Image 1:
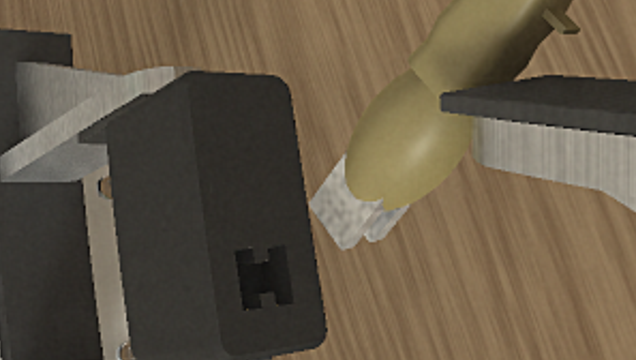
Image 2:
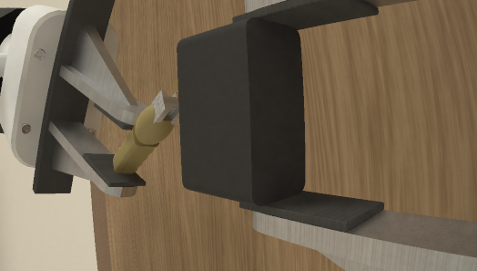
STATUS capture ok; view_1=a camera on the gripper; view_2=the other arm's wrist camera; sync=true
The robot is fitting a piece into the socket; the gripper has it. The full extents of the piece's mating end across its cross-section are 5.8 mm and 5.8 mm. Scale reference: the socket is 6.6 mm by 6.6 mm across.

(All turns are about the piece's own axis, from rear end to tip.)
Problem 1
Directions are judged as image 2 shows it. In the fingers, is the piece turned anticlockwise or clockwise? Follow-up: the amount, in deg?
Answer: 7 degrees anticlockwise
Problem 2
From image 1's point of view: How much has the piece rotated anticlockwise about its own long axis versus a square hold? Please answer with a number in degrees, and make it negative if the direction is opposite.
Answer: -7
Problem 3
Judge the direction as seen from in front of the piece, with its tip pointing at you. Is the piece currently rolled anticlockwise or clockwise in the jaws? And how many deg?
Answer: 7 degrees anticlockwise
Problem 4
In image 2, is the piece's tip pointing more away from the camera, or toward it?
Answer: Toward
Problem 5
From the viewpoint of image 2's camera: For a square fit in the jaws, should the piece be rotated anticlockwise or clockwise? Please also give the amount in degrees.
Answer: 7 degrees clockwise
